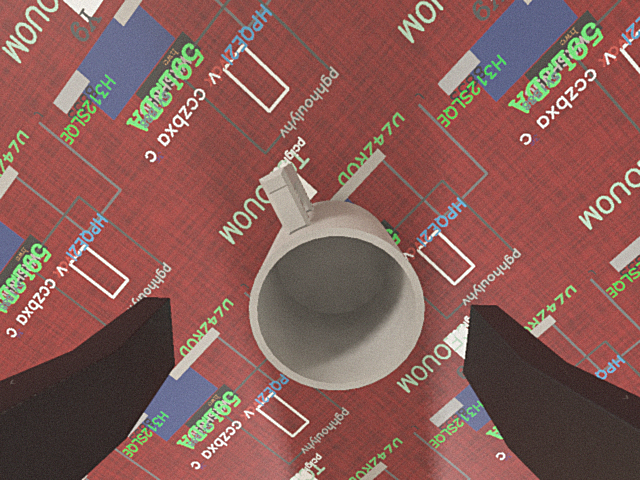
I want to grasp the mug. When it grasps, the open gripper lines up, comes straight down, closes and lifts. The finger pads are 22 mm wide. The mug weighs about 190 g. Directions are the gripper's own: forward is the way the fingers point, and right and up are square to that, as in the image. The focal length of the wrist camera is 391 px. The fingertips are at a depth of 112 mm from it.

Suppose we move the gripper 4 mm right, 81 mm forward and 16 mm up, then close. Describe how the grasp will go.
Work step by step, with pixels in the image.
Open fingertips: [242, 221] and [418, 225]
Their height above the table: 54 mm
Way in: clear.
The fingers overlap it by 25 mm from their tips.
Width at the pads: 58 mm
Once gripped, the pads press on it head-on.
Weight: about 190 g
Center of mass: [329, 268], 28 mm horizontally from the middle of where it's gripped
The pads can hold that.
Answer: It's held firmly, and lifts cleanly.
